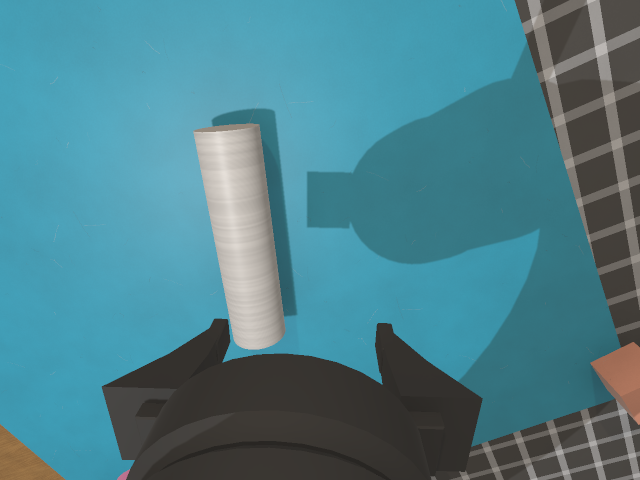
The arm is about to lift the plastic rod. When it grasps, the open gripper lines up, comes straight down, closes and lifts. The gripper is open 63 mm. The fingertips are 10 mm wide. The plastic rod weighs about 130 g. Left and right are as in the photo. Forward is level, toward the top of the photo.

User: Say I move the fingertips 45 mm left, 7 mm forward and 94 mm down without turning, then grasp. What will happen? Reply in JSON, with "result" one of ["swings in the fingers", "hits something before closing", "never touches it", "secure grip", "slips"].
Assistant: {"result": "secure grip"}
